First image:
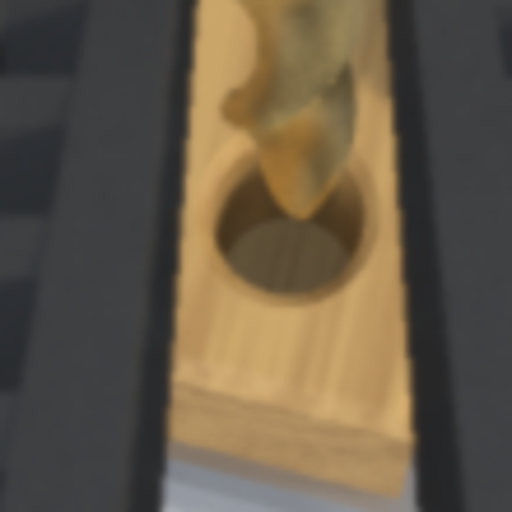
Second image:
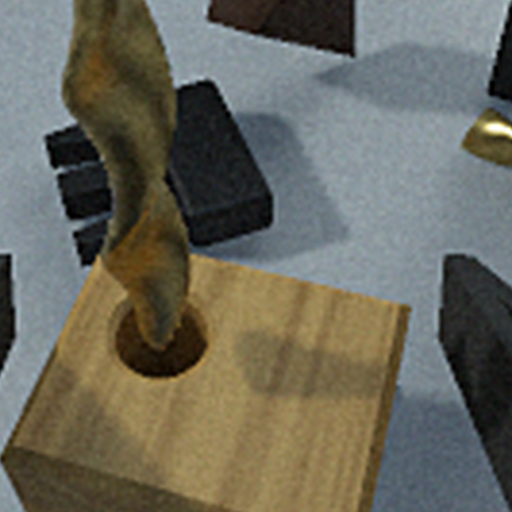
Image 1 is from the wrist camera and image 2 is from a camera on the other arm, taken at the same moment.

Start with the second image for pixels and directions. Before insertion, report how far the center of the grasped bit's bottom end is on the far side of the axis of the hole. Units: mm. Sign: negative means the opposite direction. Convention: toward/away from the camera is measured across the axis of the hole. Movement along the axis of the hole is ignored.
-2.1

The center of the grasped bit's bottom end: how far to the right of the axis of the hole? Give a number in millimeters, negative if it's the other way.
-0.5

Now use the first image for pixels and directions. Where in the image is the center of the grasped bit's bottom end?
[287, 154]

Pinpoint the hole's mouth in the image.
[287, 211]

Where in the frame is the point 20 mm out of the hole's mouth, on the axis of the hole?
[287, 132]

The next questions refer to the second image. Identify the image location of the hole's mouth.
[161, 331]

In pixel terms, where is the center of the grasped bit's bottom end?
[154, 314]

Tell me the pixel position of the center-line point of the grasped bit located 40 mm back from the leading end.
[114, 71]

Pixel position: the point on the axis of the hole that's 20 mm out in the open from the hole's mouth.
[148, 237]

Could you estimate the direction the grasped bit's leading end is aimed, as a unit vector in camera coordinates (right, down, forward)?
[0.02, 0.66, 0.75]

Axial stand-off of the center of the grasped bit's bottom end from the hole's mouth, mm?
7.7 mm

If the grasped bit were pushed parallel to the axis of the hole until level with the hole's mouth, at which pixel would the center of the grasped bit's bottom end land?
[159, 346]

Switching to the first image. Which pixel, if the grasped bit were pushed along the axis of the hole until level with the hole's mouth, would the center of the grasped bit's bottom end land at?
[287, 183]
